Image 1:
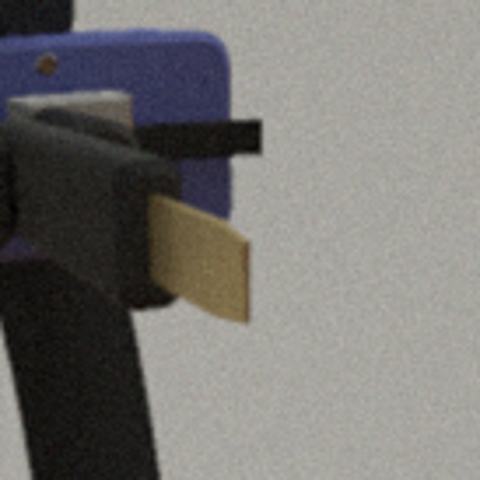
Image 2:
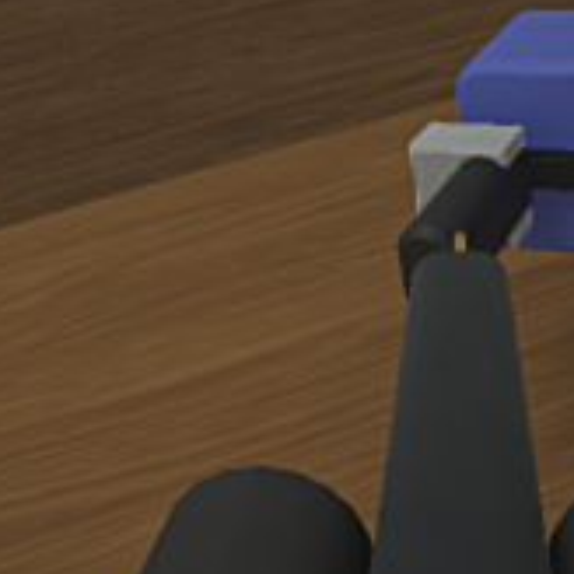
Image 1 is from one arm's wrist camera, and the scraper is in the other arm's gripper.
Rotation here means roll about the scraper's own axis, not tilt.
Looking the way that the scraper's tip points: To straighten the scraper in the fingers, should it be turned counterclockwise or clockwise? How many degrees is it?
0°
